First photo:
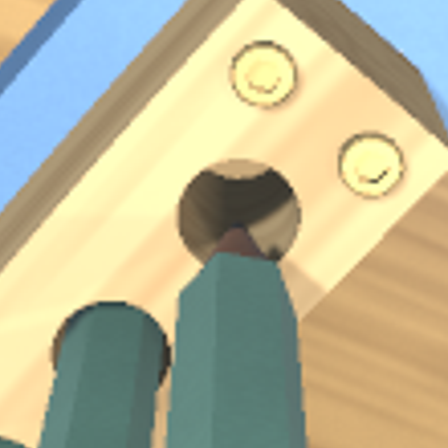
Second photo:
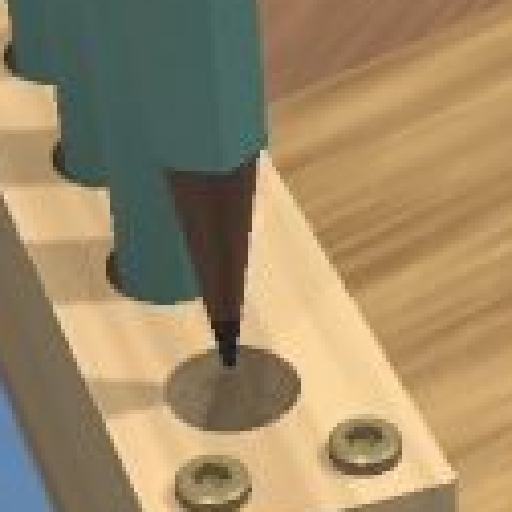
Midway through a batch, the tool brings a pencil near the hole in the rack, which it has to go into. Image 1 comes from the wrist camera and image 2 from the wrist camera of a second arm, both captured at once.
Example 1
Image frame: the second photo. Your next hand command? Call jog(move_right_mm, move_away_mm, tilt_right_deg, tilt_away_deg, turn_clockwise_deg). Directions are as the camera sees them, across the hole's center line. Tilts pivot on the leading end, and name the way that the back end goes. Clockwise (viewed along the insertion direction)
jog(0.0, -0.1, 0, 0, 0)

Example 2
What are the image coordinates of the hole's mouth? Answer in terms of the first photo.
[238, 217]

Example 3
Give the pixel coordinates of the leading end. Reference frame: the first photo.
[237, 226]

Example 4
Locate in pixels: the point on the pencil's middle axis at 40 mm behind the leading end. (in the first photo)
[237, 395]

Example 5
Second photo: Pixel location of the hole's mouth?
[232, 388]

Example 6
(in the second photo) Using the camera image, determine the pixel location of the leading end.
[229, 363]

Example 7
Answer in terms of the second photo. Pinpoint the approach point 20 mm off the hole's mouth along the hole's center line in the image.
[212, 180]

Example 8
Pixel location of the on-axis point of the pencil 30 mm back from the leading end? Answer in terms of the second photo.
[197, 34]

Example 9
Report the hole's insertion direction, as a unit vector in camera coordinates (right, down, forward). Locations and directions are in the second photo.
[-0.02, 0.72, 0.70]

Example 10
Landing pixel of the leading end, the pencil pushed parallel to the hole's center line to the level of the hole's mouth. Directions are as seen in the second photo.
[231, 387]

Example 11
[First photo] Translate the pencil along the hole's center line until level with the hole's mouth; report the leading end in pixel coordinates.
[237, 218]

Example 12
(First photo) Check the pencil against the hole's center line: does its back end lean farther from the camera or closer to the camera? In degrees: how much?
0°
